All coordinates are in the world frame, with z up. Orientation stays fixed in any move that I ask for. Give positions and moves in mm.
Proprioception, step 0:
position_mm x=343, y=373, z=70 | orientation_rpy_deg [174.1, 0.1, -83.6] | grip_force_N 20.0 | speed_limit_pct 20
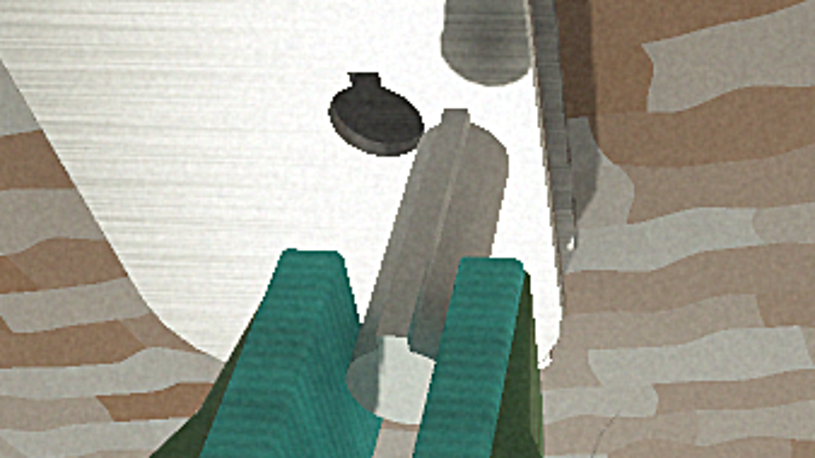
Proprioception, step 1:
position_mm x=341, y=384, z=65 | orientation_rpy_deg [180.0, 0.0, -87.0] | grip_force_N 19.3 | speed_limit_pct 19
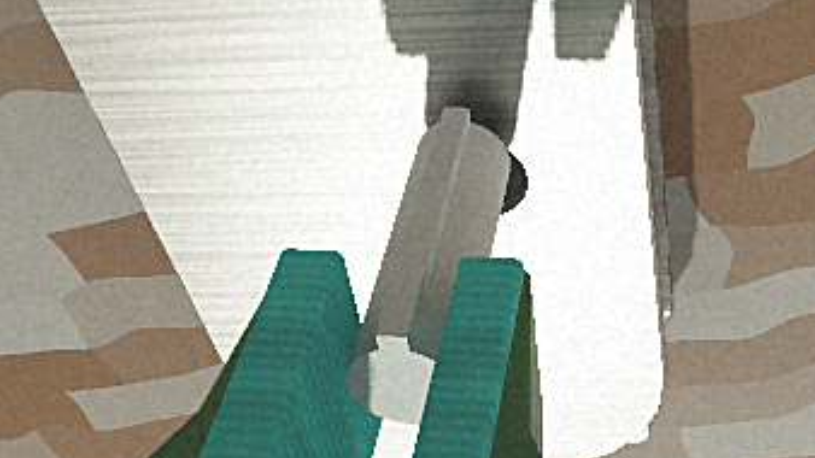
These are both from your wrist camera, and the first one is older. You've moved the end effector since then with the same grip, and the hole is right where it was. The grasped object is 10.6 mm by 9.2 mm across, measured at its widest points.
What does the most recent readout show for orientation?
[180.0, 0.0, -87.0]
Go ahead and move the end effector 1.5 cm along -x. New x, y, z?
x=326, y=384, z=65
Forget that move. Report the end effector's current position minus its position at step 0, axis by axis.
x=-2, y=11, z=-5
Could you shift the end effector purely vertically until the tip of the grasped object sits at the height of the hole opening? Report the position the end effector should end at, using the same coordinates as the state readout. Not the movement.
x=341, y=384, z=62
